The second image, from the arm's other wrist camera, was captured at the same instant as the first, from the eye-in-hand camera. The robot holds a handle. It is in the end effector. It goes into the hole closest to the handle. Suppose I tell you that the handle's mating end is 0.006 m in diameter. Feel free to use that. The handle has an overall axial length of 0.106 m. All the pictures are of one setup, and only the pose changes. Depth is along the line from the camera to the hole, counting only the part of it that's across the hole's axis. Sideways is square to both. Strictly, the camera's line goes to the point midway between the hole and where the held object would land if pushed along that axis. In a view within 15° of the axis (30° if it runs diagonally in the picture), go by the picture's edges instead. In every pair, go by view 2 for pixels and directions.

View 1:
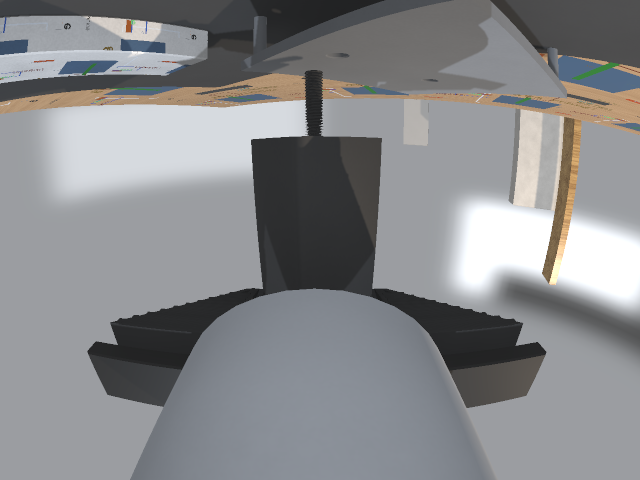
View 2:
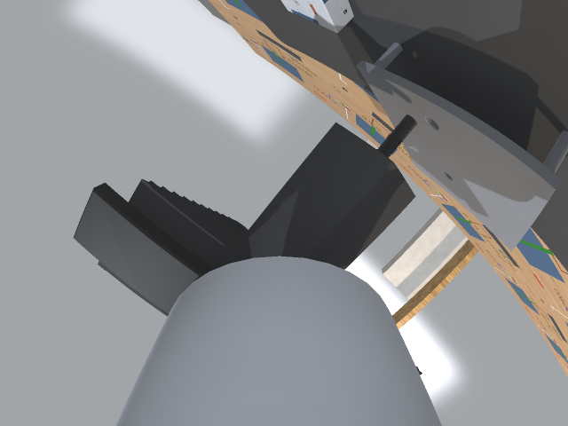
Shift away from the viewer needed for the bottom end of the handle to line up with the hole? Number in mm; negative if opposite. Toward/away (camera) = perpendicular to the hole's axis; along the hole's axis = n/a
3
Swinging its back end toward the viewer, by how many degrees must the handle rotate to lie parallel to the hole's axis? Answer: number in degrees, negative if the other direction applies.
-1
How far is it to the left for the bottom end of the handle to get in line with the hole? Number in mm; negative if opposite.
-7
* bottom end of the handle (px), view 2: (411, 119)

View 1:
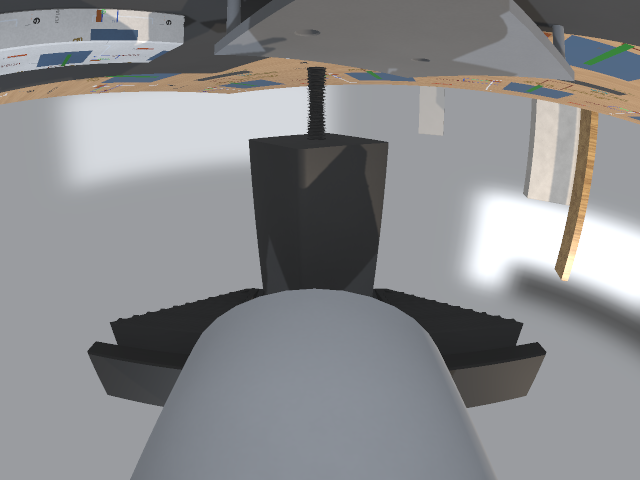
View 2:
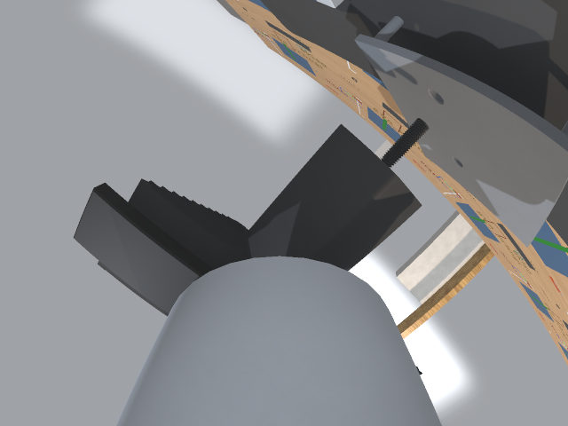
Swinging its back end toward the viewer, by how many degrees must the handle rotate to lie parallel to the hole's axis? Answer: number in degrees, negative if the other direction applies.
3
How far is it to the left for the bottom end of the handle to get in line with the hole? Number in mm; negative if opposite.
3
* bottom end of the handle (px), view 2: (423, 123)

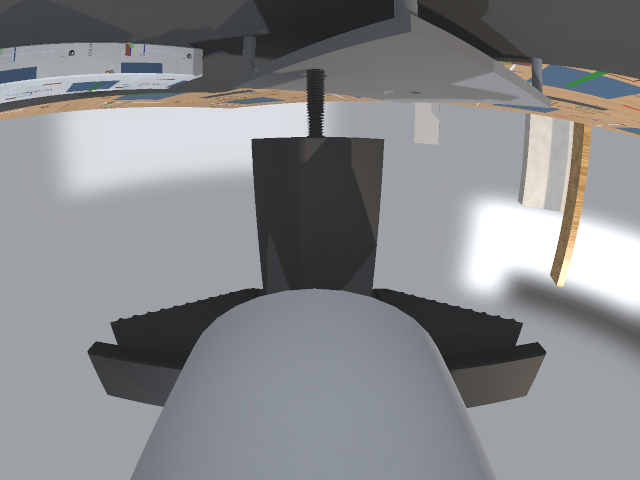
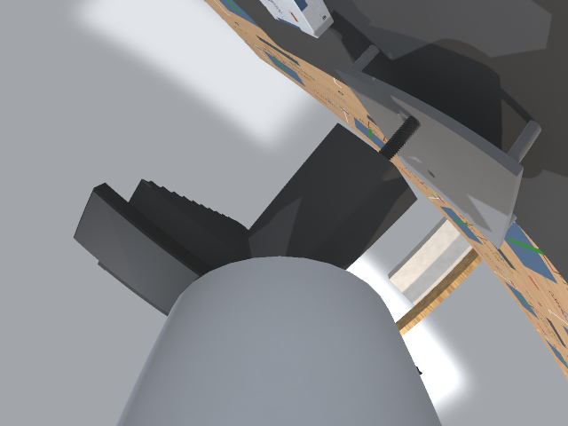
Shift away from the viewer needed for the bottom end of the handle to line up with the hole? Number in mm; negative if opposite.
11
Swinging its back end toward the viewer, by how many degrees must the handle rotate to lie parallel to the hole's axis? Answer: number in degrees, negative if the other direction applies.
0
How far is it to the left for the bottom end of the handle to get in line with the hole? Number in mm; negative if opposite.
3
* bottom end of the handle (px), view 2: (415, 120)

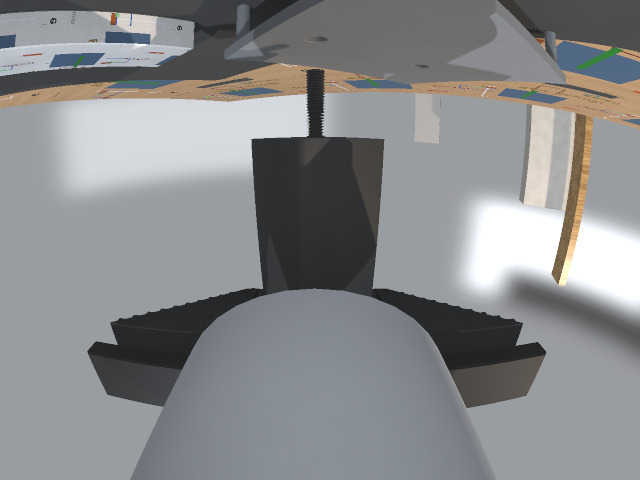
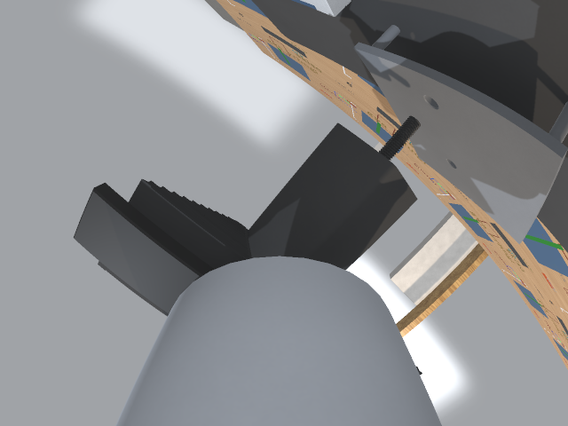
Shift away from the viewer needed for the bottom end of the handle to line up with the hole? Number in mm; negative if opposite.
0
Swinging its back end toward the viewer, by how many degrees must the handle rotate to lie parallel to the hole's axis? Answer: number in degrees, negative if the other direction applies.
0
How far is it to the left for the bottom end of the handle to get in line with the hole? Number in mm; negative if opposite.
0
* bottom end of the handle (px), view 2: (415, 120)
